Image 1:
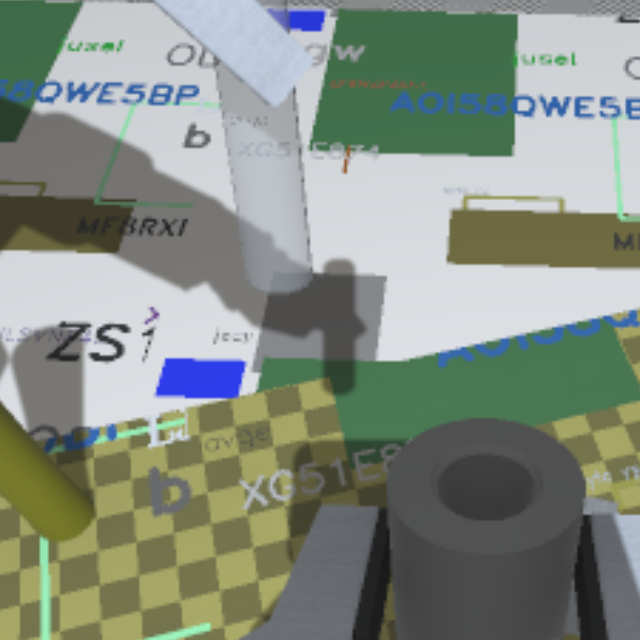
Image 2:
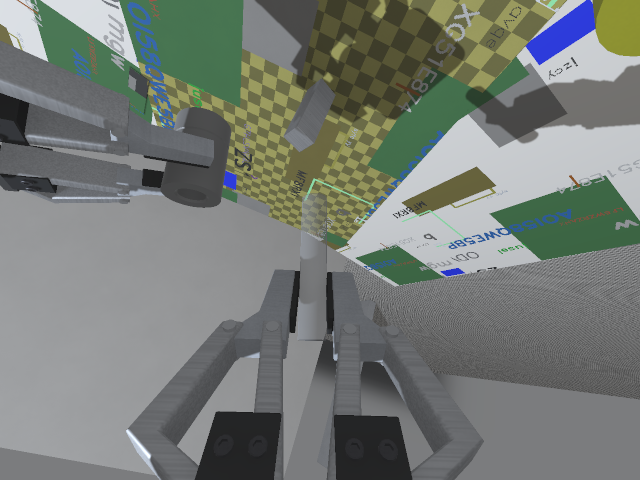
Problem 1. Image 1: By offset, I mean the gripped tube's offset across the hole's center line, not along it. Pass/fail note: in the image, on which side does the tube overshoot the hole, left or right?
Left

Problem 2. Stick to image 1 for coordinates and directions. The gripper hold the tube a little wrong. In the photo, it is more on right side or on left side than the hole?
Left side

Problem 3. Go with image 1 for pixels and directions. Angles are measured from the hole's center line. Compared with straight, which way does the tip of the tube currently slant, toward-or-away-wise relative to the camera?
Toward the camera

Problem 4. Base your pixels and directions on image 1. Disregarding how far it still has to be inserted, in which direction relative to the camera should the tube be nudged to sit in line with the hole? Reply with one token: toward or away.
toward

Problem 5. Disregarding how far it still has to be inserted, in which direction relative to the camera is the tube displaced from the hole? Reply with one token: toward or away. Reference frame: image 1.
away
